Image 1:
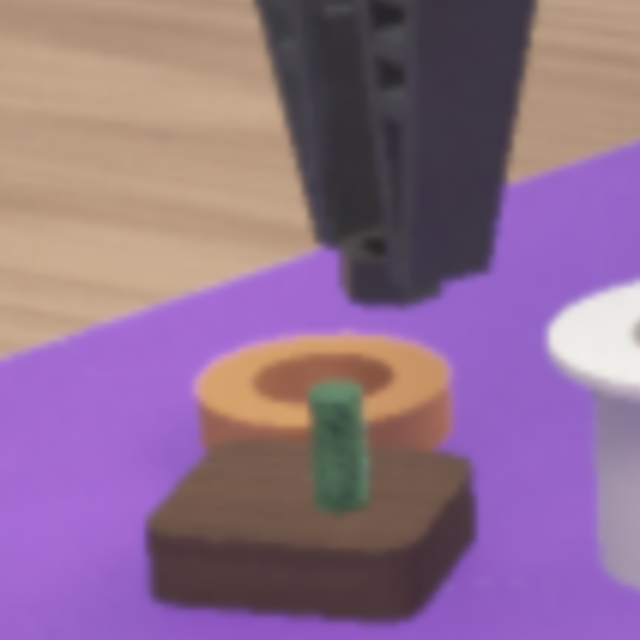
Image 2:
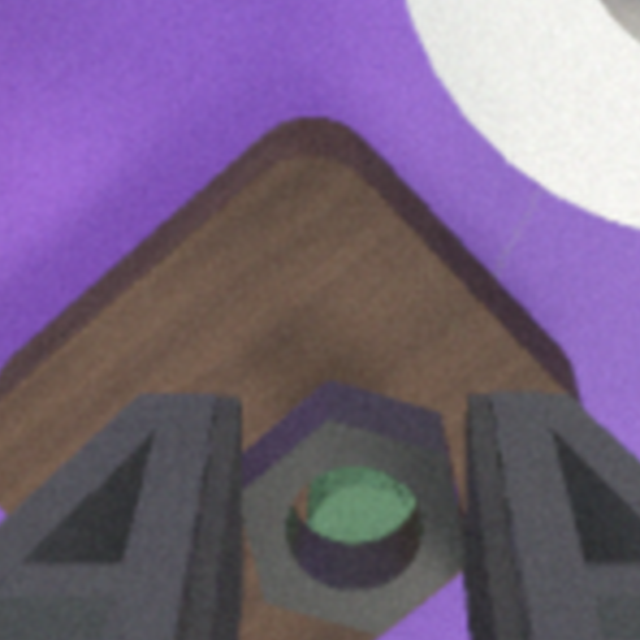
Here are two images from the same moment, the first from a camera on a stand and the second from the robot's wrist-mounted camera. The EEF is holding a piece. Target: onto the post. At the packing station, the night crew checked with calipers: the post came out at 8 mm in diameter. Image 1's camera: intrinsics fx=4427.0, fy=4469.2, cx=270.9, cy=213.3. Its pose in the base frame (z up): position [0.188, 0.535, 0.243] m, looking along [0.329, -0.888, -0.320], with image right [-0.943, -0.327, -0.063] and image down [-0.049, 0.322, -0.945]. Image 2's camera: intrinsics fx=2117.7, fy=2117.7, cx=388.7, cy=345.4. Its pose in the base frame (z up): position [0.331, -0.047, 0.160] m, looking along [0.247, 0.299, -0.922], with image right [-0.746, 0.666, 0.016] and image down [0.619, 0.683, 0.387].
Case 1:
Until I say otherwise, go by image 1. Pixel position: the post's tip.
[335, 390]
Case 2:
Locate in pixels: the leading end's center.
[390, 293]
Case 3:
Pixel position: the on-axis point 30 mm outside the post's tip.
[322, 179]
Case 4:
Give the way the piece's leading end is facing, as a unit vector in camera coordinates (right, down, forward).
[0.03, 0.95, 0.31]
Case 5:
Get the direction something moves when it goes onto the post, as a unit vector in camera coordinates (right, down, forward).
[0.06, 0.95, 0.32]
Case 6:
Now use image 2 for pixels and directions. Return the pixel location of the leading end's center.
[353, 483]
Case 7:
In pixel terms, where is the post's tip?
[362, 534]
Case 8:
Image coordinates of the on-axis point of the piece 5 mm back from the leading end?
[354, 516]
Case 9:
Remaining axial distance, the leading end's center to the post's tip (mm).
12 mm
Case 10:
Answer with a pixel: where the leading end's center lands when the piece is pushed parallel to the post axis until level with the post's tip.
[353, 408]
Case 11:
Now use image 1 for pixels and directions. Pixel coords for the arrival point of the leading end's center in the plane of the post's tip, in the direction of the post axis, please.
[395, 372]
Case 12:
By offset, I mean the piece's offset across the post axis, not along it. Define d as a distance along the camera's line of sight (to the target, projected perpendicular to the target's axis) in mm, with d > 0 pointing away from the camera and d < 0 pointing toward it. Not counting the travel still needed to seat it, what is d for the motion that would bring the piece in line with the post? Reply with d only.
-5
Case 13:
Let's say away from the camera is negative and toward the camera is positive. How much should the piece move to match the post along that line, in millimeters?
+5 mm
